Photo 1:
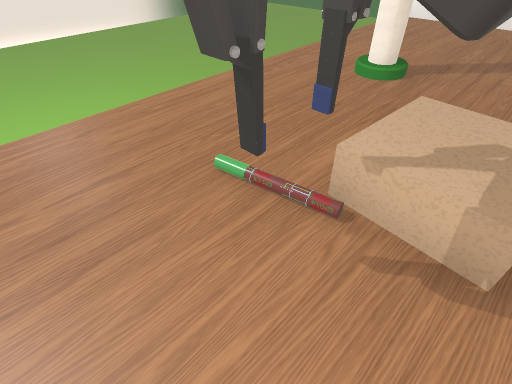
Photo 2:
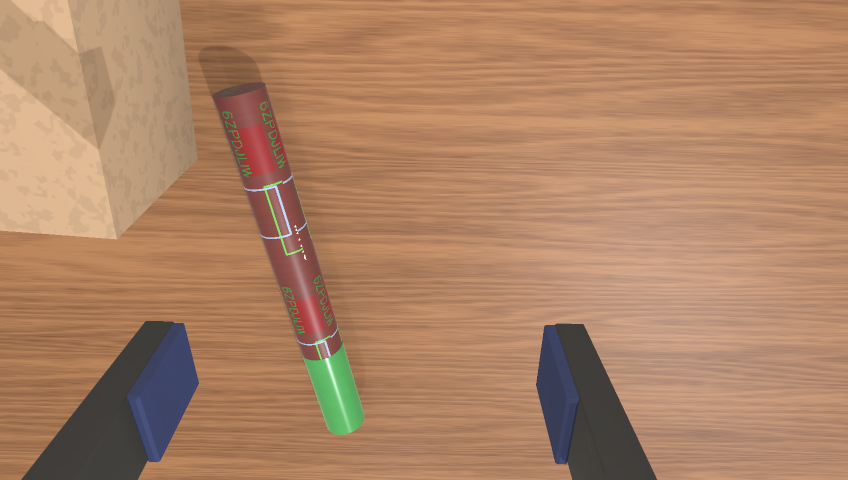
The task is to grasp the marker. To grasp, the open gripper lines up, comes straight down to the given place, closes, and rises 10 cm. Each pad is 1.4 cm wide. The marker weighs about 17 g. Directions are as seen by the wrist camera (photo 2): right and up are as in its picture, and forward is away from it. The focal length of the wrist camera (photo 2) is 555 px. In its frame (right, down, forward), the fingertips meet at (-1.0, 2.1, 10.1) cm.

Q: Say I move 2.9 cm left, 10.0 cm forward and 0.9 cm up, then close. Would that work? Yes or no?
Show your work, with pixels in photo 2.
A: Open fingertips: (226, 271) and (400, 272)
Their height above the table: 0.6 cm
Way in: clear.
The fingers overlap it by 1.0 cm from their tips.
Width at the pads: 1.7 cm
Once gripped, the pads press on it head-on.
Weight: about 17 g
Center of mass: (301, 282), 0.4 cm horizontally from the middle of where it's gripped
The pads can hold that.
Answer: Yes
